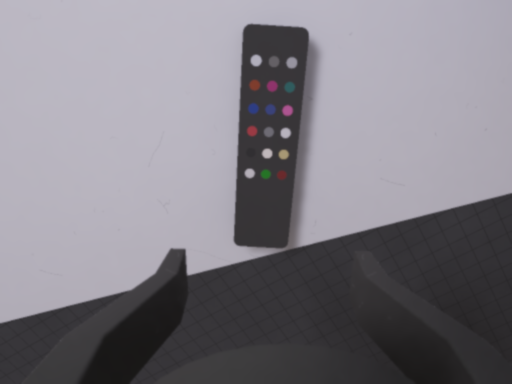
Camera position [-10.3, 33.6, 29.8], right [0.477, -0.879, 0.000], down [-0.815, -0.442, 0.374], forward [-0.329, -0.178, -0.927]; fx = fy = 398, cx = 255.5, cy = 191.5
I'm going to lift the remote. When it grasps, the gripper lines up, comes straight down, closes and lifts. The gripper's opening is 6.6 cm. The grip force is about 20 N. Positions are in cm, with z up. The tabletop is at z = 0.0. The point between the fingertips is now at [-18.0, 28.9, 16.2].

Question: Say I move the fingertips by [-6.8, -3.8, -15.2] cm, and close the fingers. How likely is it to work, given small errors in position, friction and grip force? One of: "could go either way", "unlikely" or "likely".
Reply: could go either way

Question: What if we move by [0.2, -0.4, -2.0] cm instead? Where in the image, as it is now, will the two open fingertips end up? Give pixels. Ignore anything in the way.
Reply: [203, 246] and [351, 248]

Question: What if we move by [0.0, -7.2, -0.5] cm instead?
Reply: [336, 331] and [483, 333]

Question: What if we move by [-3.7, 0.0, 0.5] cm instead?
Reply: [148, 344] and [305, 346]

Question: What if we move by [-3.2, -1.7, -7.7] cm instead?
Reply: [211, 251] and [318, 253]
